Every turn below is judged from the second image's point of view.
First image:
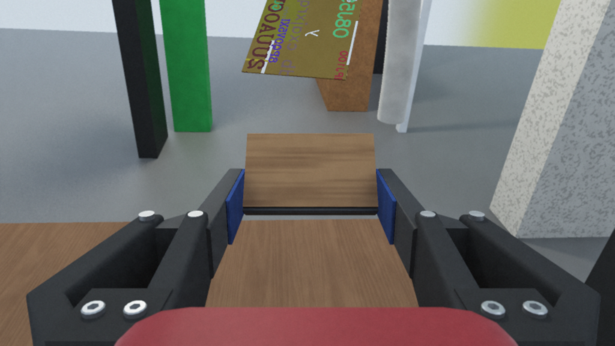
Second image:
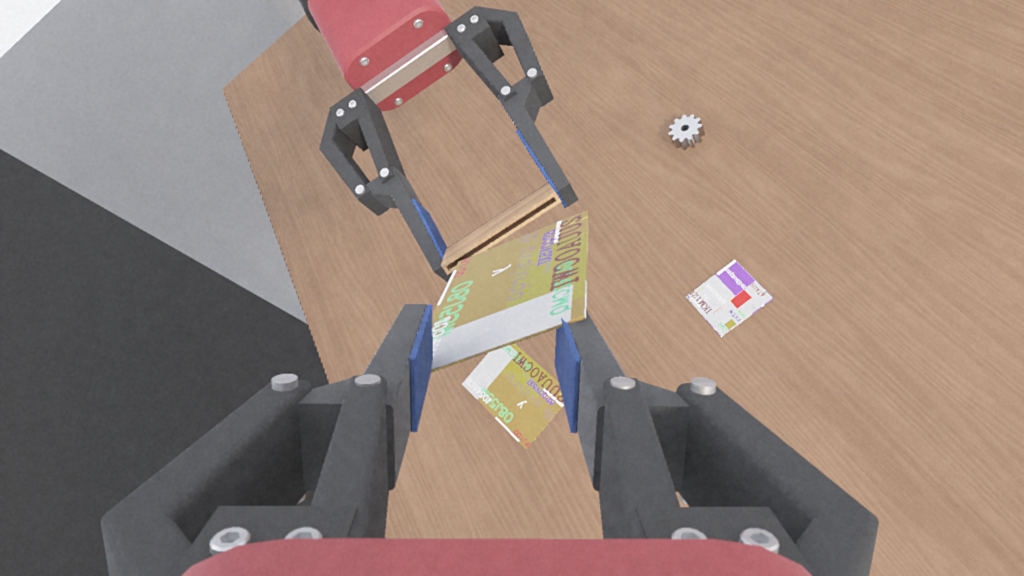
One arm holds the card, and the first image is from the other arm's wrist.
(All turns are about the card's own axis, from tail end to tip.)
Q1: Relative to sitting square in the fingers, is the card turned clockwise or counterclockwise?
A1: counterclockwise

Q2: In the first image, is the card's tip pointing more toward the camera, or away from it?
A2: toward
